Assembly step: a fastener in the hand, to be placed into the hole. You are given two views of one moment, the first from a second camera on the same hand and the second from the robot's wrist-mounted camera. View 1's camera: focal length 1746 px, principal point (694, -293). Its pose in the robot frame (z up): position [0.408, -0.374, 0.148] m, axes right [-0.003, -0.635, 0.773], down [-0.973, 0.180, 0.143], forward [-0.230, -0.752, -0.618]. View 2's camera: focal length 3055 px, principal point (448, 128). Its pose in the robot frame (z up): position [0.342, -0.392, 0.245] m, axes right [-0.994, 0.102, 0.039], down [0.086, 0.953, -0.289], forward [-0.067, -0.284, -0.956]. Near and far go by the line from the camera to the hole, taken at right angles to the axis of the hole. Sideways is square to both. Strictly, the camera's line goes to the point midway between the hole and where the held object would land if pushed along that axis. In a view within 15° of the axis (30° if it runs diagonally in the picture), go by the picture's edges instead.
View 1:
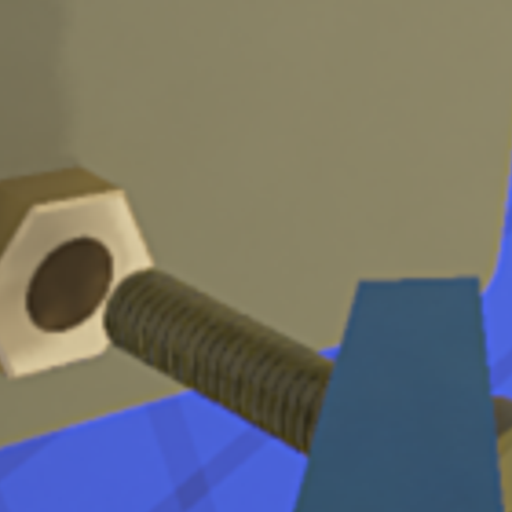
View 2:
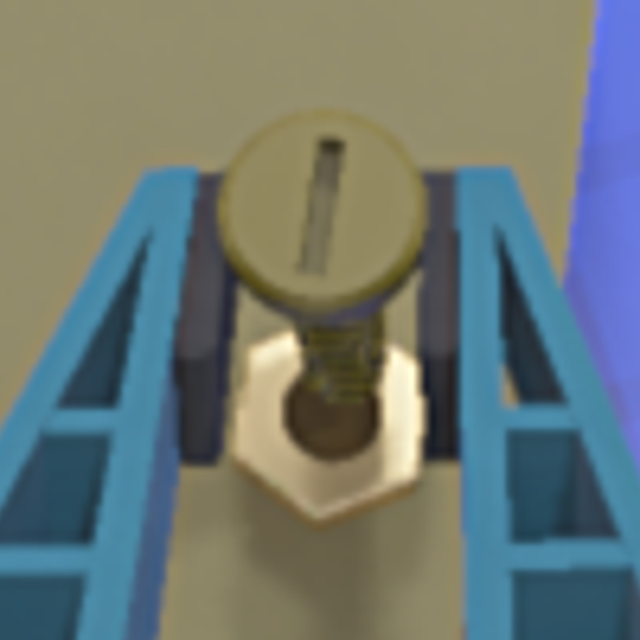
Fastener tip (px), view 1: (136, 306)
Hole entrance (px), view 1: (70, 284)
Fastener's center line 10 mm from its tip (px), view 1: (220, 353)
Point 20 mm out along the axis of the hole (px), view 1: (238, 390)
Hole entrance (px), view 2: (332, 411)
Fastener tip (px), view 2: (345, 362)
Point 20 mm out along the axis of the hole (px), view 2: (333, 346)
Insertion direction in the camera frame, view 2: [-0.04, 0.29, 0.96]
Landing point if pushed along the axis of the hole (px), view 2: (345, 376)
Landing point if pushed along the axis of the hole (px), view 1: (100, 284)

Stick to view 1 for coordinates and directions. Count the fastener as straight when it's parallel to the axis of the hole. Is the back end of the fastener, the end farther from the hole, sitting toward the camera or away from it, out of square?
Toward the camera

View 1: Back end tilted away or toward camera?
toward

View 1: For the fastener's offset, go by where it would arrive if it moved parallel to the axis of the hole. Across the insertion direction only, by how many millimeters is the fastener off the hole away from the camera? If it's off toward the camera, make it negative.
+2 mm

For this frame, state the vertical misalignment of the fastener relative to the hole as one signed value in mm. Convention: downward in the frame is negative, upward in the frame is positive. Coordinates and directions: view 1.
+1 mm

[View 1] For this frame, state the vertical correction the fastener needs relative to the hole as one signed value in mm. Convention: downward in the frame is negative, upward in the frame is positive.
-1 mm

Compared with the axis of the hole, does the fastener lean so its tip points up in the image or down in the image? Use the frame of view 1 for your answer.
Down

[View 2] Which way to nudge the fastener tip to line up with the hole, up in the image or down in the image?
Down
